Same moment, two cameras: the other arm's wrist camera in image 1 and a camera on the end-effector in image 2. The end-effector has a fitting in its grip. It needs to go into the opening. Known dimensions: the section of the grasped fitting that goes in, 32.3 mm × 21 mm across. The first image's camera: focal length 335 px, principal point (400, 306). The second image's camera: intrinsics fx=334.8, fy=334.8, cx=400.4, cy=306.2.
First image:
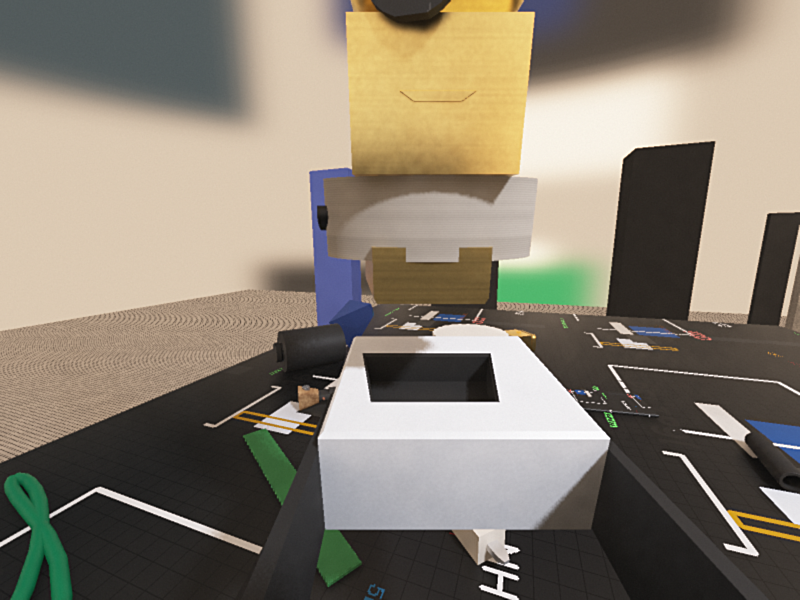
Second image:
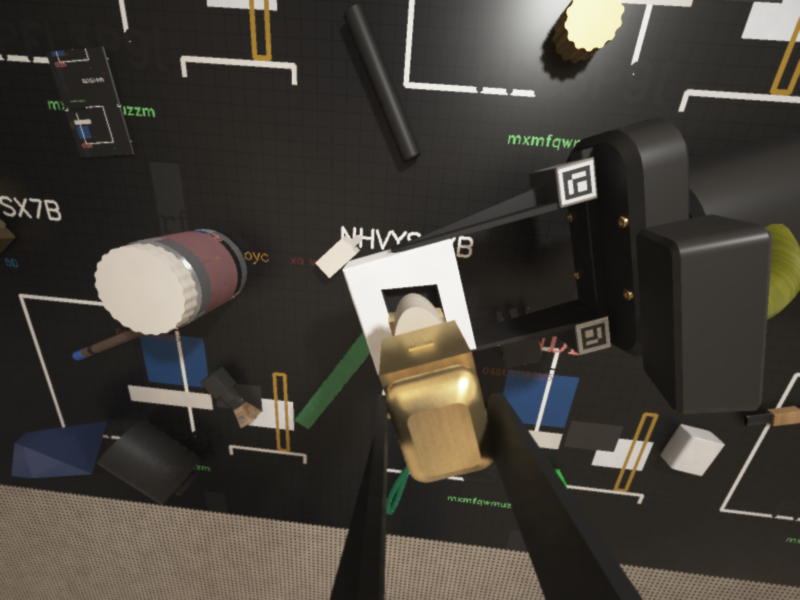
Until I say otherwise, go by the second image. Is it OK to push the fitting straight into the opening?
Yes. It's lined up and straight, so slide it straight in.
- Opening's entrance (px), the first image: (430, 374)
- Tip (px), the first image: (427, 292)
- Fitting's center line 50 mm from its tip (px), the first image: (432, 53)
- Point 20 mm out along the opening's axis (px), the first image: (432, 301)
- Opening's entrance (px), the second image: (417, 319)
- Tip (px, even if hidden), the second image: (422, 339)
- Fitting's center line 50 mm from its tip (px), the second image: (437, 409)
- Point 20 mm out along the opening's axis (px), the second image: (421, 334)
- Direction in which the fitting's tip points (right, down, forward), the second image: [-0.03, -0.30, 0.95]
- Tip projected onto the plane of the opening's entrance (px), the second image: (418, 321)
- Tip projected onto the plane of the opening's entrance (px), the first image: (425, 374)
